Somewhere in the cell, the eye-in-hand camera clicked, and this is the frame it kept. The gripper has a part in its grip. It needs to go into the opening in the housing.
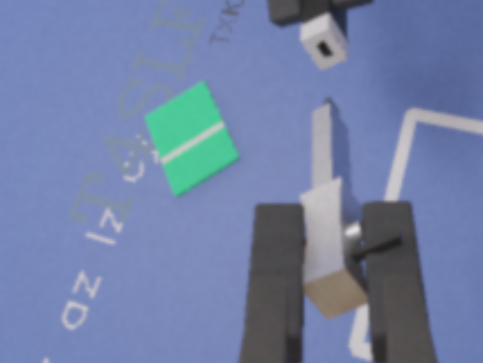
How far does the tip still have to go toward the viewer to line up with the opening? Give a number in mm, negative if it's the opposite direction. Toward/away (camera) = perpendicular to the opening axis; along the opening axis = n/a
3.0
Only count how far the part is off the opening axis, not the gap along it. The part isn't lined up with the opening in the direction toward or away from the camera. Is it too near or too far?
Too far
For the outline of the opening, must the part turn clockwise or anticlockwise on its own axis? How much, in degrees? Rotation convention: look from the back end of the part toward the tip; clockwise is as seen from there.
Unclear from this view: probably between 13.0° clockwise and 20.0° anticlockwise. I'd look again from closer, or from another side.
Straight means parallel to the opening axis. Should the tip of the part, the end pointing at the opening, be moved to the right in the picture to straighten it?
Yes
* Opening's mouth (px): (324, 49)
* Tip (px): (330, 104)
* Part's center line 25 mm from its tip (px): (332, 181)
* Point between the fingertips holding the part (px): (333, 215)
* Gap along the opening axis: 18.7 mm
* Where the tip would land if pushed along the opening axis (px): (331, 59)
